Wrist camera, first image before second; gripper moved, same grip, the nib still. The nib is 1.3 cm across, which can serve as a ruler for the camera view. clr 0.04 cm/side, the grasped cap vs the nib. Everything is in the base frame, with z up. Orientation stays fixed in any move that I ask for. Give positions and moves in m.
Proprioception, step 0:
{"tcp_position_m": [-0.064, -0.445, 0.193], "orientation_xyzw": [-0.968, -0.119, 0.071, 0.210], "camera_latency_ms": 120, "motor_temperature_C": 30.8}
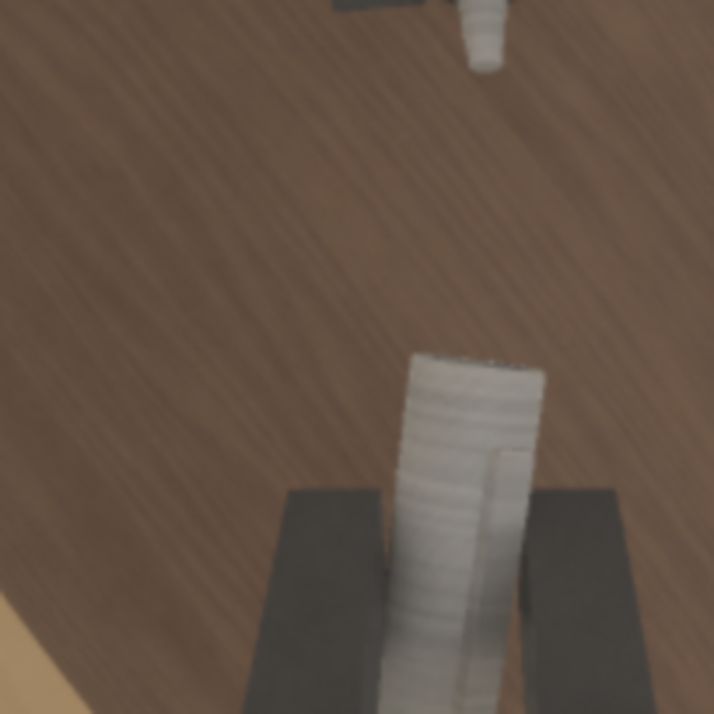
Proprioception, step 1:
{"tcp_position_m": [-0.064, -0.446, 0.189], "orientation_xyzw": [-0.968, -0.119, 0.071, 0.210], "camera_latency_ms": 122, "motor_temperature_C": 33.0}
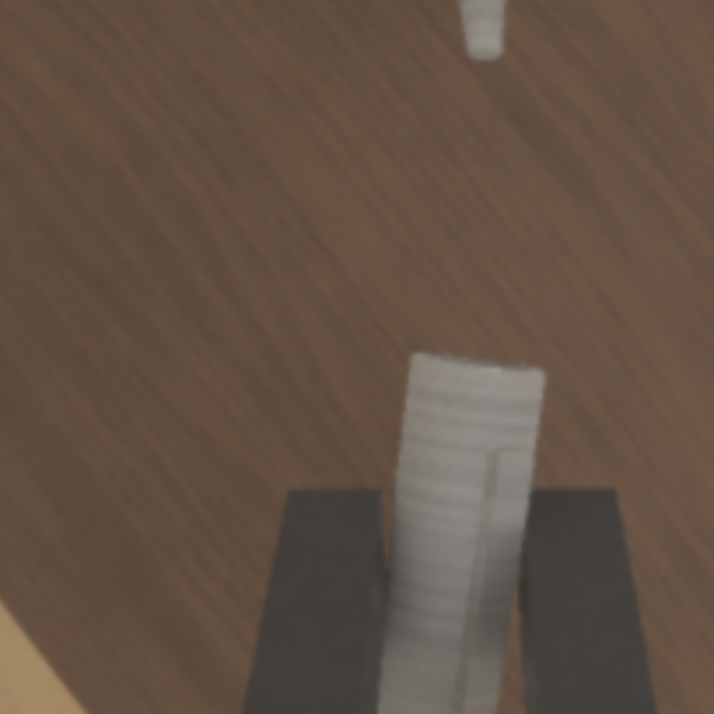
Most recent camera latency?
122 ms
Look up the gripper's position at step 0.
[-0.064, -0.445, 0.193]
